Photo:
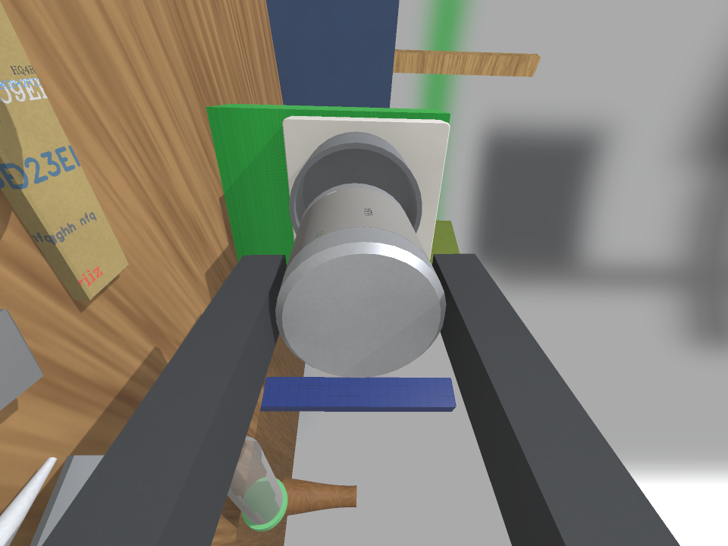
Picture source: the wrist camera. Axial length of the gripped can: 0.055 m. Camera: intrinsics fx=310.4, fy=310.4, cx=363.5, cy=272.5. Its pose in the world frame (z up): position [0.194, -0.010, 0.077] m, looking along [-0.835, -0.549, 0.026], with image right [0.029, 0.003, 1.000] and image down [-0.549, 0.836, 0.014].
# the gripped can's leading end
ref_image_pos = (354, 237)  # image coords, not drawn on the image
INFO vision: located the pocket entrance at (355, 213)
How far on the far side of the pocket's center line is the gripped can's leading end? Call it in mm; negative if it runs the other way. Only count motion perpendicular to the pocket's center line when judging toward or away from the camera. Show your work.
Leading end at (354, 237), pocket at (355, 213)
Gap along the axis ≈ 11.3 mm
Pushed straight in, it lands at (355, 226)
Its miss has a component of 13.0 px further from the camera
Scale that way ≈ 2.14 px/mm
Offset = 13.0 / 2.14 = 6.1 mm
=> 6.1
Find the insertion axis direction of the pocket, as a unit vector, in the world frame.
[-0.44, -0.90, 0.00]
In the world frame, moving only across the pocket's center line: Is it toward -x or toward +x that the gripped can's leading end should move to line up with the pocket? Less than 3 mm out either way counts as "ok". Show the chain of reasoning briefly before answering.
Move to the right ≈ 0.2 mm, along [-0.01, 0.00, 1.00]
Move further from the camera ≈ -6.1 mm, along [-0.90, 0.44, -0.01]
x: 0.2 × -0.01 + -6.1 × -0.9 = 5.5 mm
=> +x
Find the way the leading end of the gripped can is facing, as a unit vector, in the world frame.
[-0.44, -0.90, -0.05]
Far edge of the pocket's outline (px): (354, 266)
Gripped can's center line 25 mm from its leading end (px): (357, 266)
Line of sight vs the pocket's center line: 20°
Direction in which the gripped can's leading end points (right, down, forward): [-0.06, -0.51, 0.86]
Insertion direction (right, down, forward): [-0.02, -0.51, 0.86]
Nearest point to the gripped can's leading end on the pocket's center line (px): (355, 223)
